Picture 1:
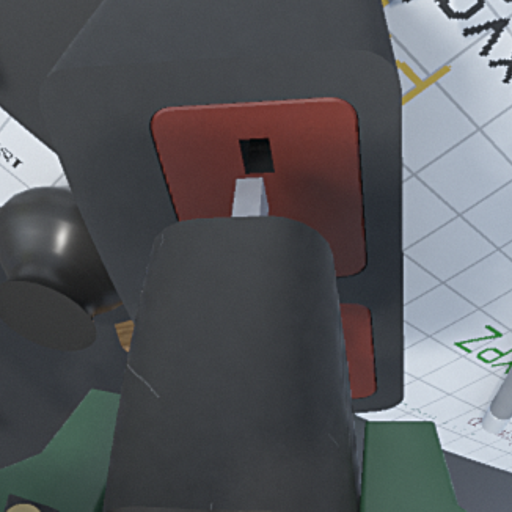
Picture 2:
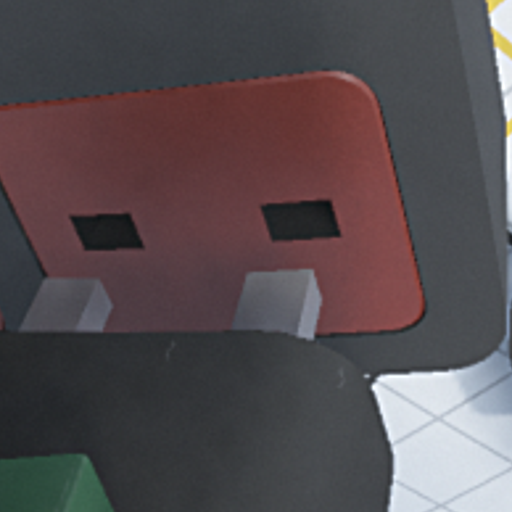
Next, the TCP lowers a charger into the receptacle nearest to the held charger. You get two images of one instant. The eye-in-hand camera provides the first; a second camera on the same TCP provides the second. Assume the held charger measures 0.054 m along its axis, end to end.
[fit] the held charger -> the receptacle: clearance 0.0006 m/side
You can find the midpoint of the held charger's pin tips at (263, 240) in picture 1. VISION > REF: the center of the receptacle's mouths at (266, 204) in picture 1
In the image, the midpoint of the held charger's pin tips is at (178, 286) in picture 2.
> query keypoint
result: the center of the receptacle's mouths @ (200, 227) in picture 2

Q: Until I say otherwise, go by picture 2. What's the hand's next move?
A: It's lined up and straight, so slide it straight in.

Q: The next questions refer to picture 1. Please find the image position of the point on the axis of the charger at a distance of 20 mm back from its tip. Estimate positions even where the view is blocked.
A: (259, 337)

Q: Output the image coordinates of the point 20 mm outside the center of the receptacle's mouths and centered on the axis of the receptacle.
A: (260, 290)

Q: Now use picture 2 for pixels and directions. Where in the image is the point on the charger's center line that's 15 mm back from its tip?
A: (136, 403)

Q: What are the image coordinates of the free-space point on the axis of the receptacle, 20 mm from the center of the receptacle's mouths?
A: (147, 368)

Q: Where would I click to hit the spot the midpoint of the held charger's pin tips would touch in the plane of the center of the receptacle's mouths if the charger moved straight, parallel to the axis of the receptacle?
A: (200, 228)

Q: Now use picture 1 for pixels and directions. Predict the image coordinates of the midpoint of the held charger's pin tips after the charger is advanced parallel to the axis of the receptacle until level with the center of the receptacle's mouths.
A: (266, 204)
